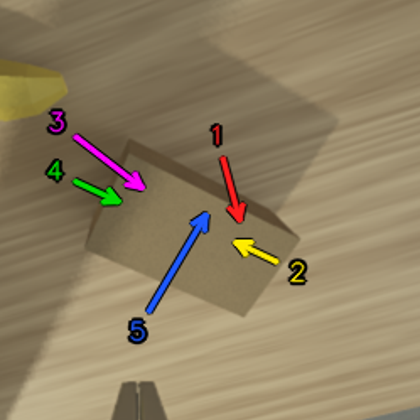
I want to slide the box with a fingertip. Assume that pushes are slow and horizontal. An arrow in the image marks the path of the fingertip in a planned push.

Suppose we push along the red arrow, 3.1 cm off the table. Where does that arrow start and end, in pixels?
From [223, 158] to [239, 219]

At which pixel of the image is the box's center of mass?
[186, 227]

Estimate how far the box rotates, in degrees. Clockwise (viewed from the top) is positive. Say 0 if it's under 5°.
20
